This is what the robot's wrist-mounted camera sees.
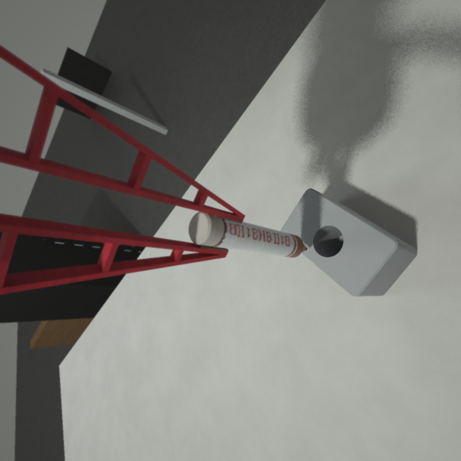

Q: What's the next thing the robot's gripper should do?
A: Tilt the held workpiece's back end 2.6° farther from the camera, pivoting on its leading end. Move the held workpiece 8.9 mm up in the image and 12.0 mm closer to the camera. Then slide it straight in.
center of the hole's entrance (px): (327, 241)
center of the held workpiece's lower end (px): (306, 248)
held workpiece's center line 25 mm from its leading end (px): (288, 245)
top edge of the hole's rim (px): (331, 225)
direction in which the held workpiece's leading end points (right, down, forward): [0.67, 0.14, 0.73]
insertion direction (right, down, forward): [0.70, 0.16, 0.70]
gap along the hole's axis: 4.8 mm
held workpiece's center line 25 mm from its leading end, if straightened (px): (287, 244)
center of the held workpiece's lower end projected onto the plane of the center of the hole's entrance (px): (309, 249)
